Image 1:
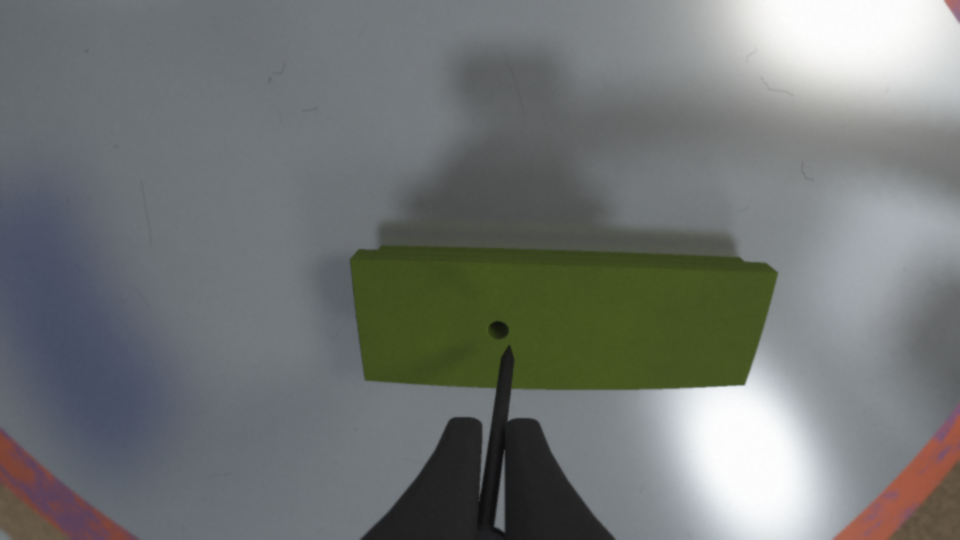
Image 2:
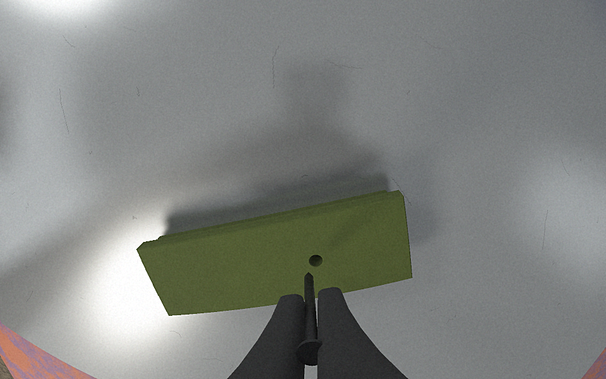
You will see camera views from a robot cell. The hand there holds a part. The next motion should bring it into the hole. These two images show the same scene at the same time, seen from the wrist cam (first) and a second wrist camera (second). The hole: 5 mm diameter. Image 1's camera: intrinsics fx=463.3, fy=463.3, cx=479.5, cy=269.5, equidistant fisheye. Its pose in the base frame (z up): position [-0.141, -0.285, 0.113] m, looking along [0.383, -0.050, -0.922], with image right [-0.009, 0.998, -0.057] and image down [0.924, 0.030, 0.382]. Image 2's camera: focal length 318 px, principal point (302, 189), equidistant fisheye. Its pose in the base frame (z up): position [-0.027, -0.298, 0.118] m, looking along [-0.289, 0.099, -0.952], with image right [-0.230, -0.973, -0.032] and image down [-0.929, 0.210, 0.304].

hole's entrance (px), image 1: (497, 330)
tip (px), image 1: (509, 345)
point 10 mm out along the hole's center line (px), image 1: (496, 353)
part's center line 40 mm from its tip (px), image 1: (488, 500)
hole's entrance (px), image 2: (316, 260)
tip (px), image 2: (308, 272)
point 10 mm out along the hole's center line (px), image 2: (316, 275)
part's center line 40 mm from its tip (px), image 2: (311, 336)
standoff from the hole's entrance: 6.9 mm
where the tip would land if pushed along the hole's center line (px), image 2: (308, 262)
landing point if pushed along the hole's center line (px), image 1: (509, 330)
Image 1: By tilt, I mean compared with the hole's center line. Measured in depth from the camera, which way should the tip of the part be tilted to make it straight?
Away from the camera
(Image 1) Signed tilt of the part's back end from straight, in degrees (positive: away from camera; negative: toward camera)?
+10°
